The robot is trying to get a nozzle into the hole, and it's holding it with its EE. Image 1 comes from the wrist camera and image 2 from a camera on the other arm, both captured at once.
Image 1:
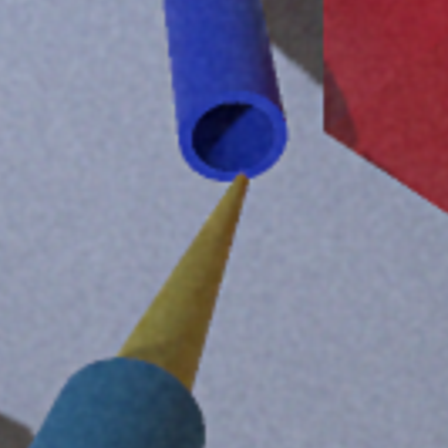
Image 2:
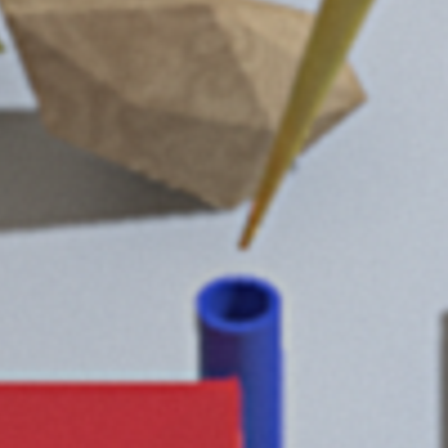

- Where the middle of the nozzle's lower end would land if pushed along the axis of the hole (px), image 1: [233, 128]
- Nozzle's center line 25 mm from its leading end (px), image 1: [199, 273]
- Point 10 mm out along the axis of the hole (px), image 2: [237, 247]
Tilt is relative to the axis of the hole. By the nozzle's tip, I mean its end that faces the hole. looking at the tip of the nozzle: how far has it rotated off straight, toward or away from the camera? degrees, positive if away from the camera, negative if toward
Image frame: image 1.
+15°
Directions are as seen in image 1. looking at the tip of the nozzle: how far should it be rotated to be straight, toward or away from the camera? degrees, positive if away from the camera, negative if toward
-15°
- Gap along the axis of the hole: 10.6 mm
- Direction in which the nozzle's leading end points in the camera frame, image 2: [-0.27, 0.78, 0.56]
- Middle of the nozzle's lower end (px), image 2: [242, 247]
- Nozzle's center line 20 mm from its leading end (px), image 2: [289, 137]
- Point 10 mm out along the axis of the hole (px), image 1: [240, 186]
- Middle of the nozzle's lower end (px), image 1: [241, 180]
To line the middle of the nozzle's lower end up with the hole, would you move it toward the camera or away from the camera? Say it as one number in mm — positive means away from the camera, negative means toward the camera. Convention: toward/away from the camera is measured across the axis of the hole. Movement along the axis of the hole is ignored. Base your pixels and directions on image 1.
+1.2
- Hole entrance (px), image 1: [233, 137]
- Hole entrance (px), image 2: [238, 302]
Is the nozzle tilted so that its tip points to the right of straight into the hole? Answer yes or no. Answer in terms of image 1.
yes
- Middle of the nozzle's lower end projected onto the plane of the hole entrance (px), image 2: [244, 306]
